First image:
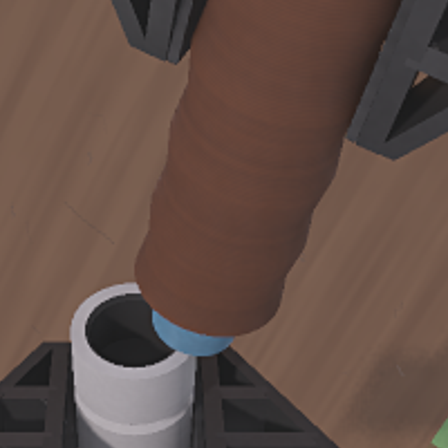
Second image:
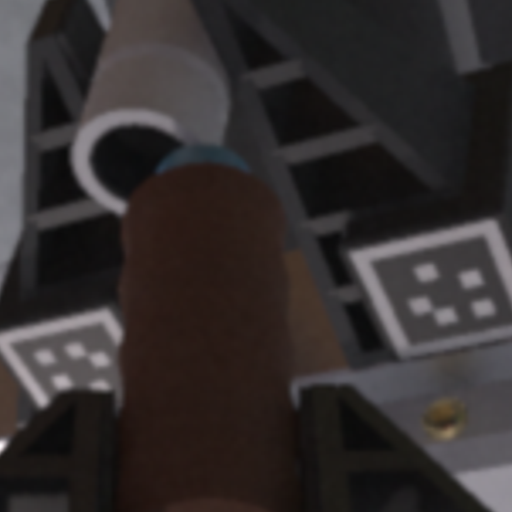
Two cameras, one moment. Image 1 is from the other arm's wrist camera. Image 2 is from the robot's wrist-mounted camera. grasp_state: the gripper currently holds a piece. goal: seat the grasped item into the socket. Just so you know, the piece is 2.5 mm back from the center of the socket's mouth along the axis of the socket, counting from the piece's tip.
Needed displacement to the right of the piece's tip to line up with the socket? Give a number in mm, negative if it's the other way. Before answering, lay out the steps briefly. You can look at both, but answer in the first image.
Tip at (193, 324), socket at (134, 329)
Gap along the axis ≈ 2.5 mm
Pushed straight in, it lands at (192, 340)
Its miss has a component of 58.3 px to the right
Scale that way ≈ 9.44 px/mm
Offset = 58.3 / 9.44 = 6.2 mm
Final answer: -6.2

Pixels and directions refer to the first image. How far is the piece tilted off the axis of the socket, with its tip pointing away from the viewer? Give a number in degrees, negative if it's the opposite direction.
0

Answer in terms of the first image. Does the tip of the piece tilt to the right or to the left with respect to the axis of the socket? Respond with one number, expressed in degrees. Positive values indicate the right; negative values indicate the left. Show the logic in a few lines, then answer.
Tip at (193, 324)
30 mm back along its center line: (273, 85)
If it were straight, that would be at (209, 79)
The difference has a component of 65.0 px to the right
At about 12.26 px/mm, that's 65.0 / 12.26 = 5.3 mm
Its back end leans asin(5.3 / 30) = 10° that way, so its tip points to the left
Final answer: -10

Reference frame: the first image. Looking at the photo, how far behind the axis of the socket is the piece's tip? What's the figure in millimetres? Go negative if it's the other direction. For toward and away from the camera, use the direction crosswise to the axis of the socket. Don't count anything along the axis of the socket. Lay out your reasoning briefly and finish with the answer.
The first image: tip at (193, 324), socket at (134, 329)
The second image: tip at (203, 180), socket at (143, 166)
Let g be the gap along the axis, d the offset away from the first image's camera, and s the offset to the right in the first image
s ≈ 6.2 mm
In the first image it looks 0.5 mm out along the axis: 0.66 g + 0.75 d - 0.03 s = 0.5
In the second image it looks -0.3 mm out along the axis: 0.68 g - 0.59 d - 0.43 s = -0.3
Solving: g = 2.4 mm, d = -1.2 mm
Final answer: -1.2
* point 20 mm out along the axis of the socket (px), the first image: (134, 184)
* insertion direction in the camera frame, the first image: [0.00, 0.61, 0.79]
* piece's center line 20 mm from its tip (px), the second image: (205, 328)
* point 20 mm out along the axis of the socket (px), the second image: (103, 320)
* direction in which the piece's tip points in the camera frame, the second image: [-0.02, -0.77, 0.63]
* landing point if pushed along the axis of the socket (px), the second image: (207, 162)

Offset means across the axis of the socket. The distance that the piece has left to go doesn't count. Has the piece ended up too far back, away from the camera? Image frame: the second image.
No

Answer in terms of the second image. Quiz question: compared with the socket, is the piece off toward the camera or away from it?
Toward it
